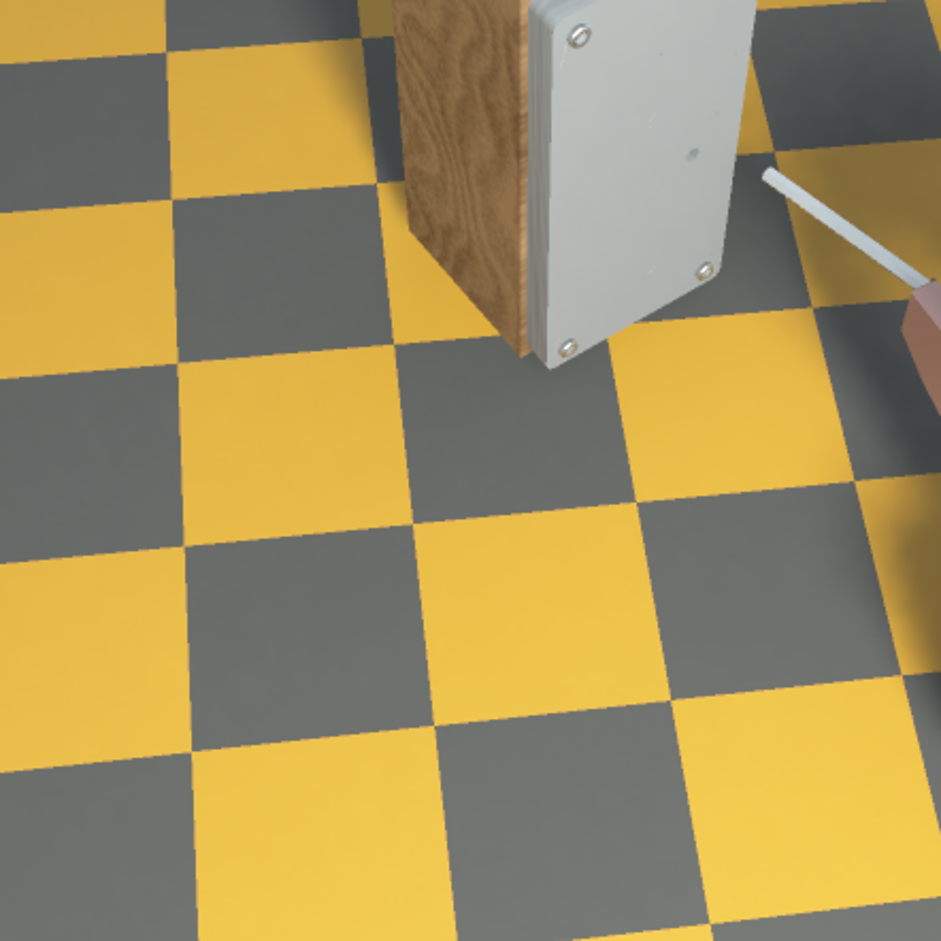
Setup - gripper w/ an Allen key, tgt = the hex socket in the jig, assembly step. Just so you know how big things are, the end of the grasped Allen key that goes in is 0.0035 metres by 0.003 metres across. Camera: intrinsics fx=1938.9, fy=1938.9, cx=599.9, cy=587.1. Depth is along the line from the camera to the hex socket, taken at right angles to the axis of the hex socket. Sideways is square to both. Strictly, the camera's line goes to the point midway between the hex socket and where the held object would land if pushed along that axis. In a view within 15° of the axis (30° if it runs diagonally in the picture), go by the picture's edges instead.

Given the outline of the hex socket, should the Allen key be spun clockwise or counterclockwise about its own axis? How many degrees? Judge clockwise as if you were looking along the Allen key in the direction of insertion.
Can't tell exactly from this view: probably between 38° clockwise and 21° counterclockwise. I'd look again from closer, or from another side.
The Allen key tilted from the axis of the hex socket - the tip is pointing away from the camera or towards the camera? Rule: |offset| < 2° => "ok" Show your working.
If it were straight, the Allen key would be seen about 62° from end-on
It's seen about 67° from end-on
Its rear end leans 67 - 62 = 5° away from the camera, so its tip points towards the camera
So: Towards
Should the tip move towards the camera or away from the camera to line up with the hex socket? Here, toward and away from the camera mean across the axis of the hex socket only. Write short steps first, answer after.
Tip at [766, 173], hex socket at [692, 154]
Gap along the axis ≈ 13.2 mm
Pushed straight in, it lands at [727, 134]
Its miss has a component of 11.5 px away from the camera
Scale that way ≈ 2.39 px/mm
Offset = 11.5 / 2.39 = 4.8 mm
So: Towards
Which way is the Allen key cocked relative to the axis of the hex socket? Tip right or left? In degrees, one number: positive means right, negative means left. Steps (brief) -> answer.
Tip at [766, 173]
30 mm back along its center line: [876, 252]
If it were straight, that would be at [858, 264]
The difference has a component of 21.7 px right
At about 5.01 px/mm, that's 21.7 / 5.01 = 4.3 mm
Its rear end leans asin(4.3 / 30) = 8° that way, so its tip points left
So: -8
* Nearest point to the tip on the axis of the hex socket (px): [731, 193]
